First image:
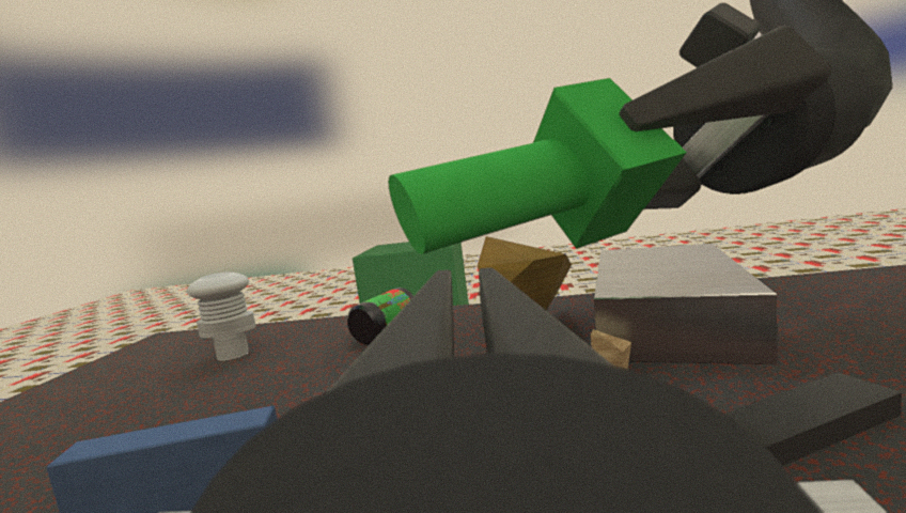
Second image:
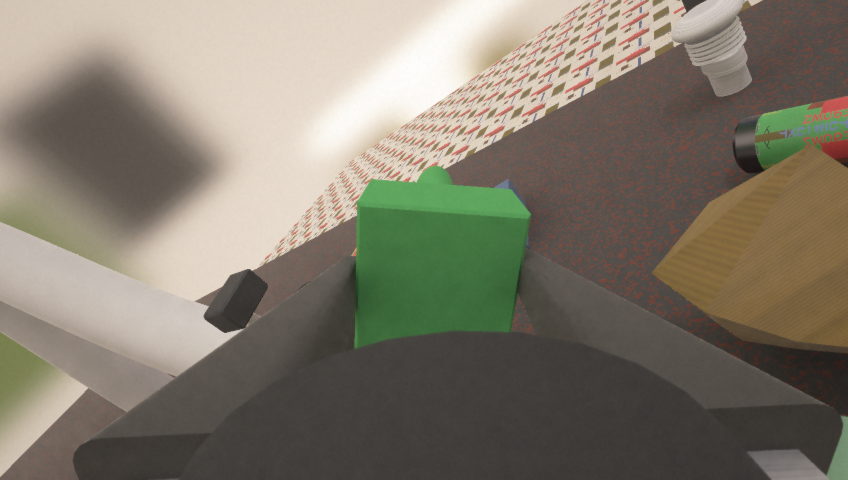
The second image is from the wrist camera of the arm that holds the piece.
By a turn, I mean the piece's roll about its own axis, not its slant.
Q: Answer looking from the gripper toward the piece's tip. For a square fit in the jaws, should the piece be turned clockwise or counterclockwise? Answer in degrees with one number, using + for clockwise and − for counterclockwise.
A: -7
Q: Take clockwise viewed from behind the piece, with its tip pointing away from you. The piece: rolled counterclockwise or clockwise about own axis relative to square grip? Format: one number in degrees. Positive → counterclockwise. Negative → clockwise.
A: -7
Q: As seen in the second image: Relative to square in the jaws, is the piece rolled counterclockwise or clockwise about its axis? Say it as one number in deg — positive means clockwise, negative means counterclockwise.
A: 7
